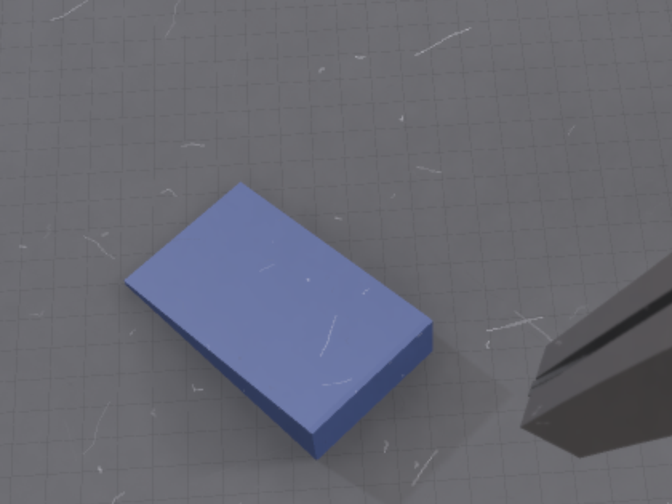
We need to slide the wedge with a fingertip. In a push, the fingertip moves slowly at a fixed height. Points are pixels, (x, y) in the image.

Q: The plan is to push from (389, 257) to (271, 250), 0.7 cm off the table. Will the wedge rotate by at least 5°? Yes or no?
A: Yes

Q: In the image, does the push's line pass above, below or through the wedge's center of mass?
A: Above it

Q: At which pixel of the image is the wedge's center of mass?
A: (300, 329)

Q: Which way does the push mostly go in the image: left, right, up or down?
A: left
